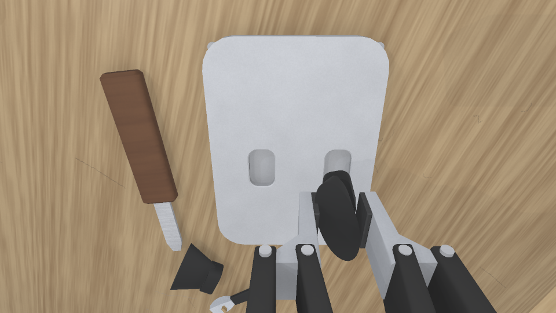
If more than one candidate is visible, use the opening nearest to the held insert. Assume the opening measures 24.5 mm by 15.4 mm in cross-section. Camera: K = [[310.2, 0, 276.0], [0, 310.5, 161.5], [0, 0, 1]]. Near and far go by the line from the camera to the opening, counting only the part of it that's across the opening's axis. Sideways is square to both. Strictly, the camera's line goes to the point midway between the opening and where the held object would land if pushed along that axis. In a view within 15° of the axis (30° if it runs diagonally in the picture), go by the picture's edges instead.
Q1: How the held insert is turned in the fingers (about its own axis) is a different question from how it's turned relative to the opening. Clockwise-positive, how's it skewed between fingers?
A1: -18.2°

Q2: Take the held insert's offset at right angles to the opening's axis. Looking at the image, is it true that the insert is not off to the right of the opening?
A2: Yes

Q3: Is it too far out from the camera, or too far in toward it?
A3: Too far in toward the camera, 1.7 mm.

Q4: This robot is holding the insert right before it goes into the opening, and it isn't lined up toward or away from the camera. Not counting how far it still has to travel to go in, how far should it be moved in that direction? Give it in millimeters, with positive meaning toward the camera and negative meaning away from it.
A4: -1.7 mm

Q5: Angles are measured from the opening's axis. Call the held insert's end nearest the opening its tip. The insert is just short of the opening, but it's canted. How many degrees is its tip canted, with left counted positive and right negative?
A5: -11.8°

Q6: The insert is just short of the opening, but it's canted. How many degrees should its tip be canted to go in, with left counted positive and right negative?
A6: +11.8°

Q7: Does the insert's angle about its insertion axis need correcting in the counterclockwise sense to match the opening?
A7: No.

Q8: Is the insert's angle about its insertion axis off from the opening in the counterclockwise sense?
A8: Yes.

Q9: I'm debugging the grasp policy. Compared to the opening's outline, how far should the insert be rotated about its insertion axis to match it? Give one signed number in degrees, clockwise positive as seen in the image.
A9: 17.8°
